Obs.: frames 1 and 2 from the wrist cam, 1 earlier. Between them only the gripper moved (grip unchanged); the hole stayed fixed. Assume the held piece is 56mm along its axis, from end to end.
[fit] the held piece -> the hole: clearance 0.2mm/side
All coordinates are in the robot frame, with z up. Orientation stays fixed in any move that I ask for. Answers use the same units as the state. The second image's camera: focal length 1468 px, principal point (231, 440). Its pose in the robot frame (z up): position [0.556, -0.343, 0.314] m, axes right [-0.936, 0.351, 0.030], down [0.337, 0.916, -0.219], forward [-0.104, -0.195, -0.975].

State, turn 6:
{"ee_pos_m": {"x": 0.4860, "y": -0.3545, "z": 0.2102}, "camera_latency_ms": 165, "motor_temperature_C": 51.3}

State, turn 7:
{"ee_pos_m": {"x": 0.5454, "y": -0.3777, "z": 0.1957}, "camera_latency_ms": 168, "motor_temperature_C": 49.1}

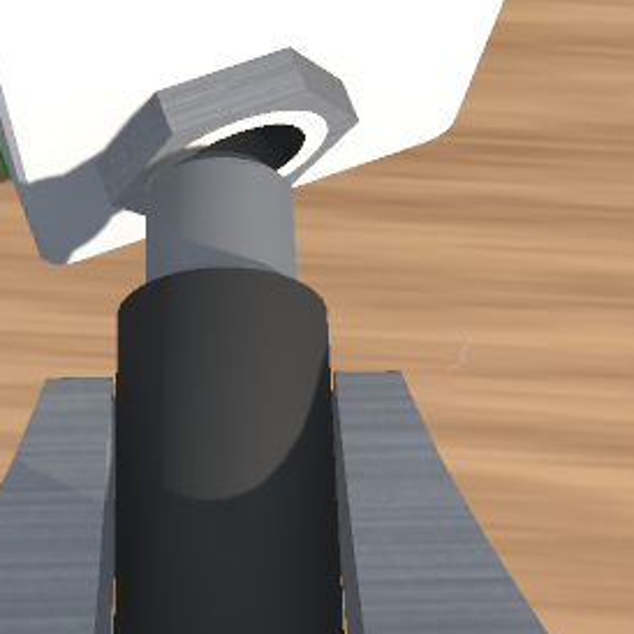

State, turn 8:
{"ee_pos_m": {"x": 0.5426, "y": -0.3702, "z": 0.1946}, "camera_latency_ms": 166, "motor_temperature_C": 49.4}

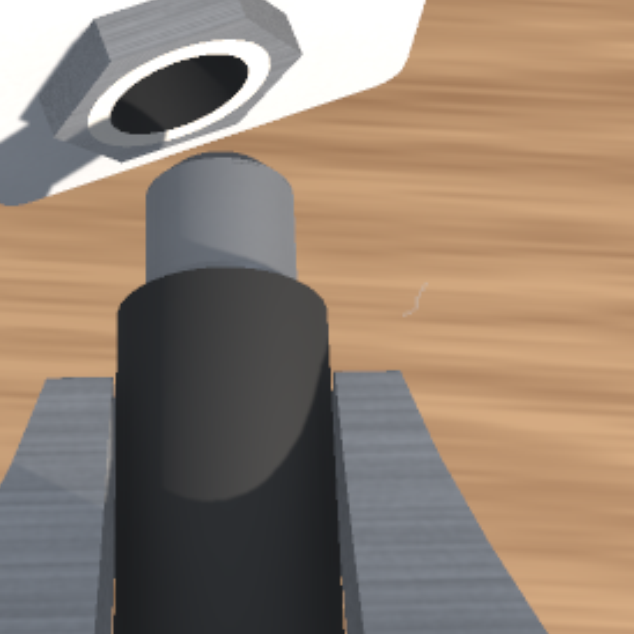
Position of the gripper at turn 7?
{"x": 0.5454, "y": -0.3777, "z": 0.1957}
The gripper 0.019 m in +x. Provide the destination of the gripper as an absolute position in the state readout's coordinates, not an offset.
{"x": 0.5616, "y": -0.3702, "z": 0.1946}
